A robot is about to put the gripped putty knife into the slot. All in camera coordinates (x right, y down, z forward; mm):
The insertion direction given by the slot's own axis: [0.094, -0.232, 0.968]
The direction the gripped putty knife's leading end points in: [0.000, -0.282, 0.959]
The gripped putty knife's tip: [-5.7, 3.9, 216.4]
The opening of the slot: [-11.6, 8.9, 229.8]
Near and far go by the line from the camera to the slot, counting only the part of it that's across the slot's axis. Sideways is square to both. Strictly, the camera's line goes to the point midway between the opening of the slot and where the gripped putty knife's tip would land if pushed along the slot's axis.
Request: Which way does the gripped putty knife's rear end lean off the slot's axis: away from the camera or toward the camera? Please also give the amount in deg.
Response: 0°

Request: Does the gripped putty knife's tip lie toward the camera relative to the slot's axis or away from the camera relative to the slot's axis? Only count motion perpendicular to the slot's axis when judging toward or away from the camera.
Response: Toward

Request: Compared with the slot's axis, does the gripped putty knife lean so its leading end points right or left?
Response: Left

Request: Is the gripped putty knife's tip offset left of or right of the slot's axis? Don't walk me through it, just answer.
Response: Right
